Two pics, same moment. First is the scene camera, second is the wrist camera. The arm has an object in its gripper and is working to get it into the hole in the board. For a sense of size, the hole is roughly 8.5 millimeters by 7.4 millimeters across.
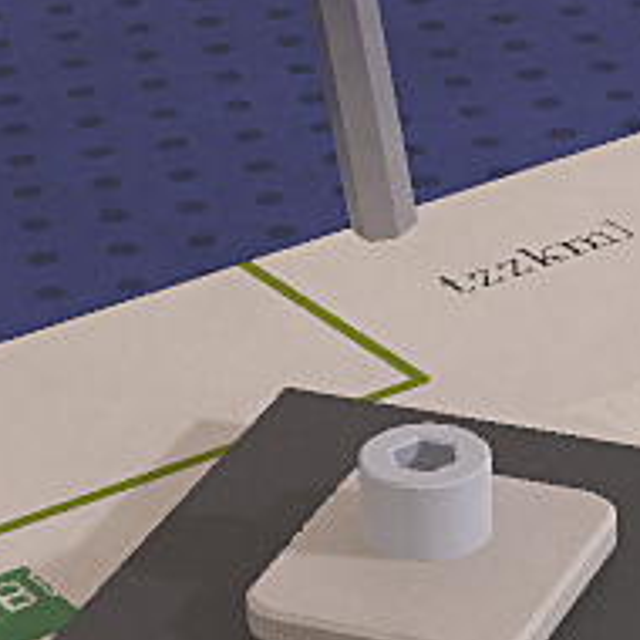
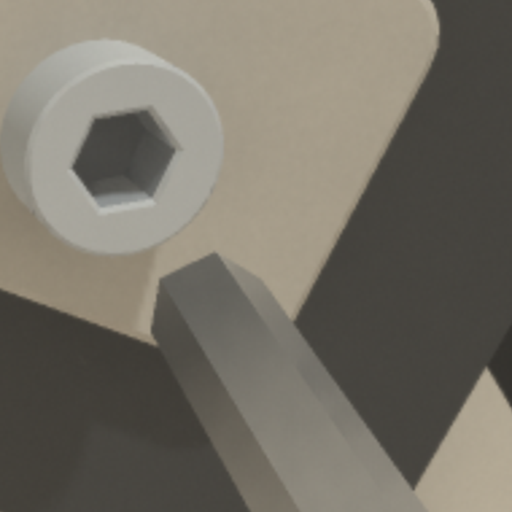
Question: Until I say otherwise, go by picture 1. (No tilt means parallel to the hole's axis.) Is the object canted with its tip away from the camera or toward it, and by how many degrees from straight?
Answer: Tip toward the camera, 2°
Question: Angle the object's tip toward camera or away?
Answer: away
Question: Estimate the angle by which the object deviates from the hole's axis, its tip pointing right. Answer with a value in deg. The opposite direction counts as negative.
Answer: 8
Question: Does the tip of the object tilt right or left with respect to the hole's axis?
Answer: right
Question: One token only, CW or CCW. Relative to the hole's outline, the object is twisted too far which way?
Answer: CCW
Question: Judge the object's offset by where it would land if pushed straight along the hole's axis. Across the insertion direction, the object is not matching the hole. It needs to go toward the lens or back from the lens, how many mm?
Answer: Toward the lens, 2 mm.
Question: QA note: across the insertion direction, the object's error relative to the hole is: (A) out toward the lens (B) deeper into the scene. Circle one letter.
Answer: B
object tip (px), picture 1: [385, 229]
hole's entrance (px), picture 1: [424, 453]
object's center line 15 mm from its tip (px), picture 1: [363, 111]
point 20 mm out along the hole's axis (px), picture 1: [419, 305]
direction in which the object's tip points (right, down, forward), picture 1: [0.18, 0.82, 0.54]
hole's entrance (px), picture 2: [125, 160]
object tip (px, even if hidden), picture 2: [203, 302]
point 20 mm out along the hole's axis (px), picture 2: [196, 217]
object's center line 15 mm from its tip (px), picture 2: [265, 400]
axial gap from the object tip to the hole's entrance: 29 mm
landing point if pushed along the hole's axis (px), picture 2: [99, 206]
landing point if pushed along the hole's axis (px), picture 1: [394, 447]
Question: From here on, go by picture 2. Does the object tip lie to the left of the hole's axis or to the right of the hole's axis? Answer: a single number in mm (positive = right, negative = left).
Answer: -2
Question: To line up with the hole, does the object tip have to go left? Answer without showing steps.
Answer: no
